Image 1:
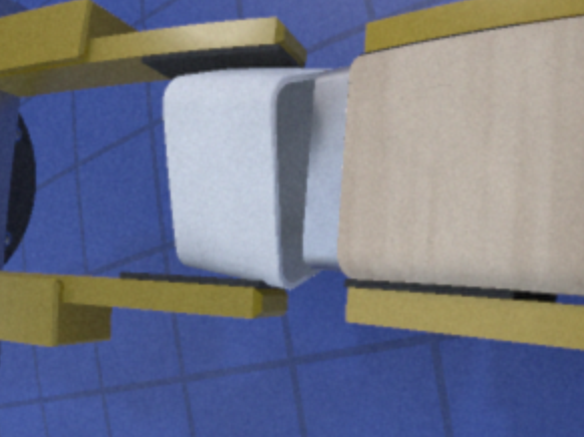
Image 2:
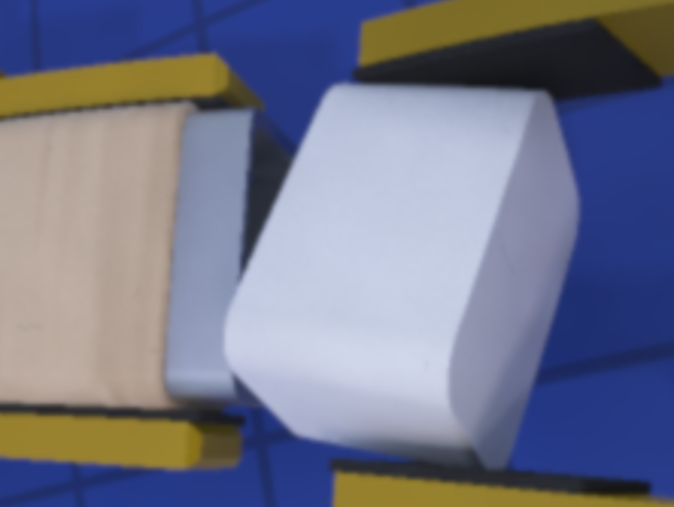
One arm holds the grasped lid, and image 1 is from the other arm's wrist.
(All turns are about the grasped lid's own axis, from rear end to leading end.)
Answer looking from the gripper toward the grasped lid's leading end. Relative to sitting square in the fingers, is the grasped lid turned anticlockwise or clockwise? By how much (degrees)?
clockwise, 22.3°
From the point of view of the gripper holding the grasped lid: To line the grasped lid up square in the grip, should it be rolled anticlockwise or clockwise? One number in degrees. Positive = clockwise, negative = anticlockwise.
-22.3
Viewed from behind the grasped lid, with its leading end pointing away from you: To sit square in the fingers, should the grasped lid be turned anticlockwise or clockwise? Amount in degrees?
anticlockwise, 22.3°
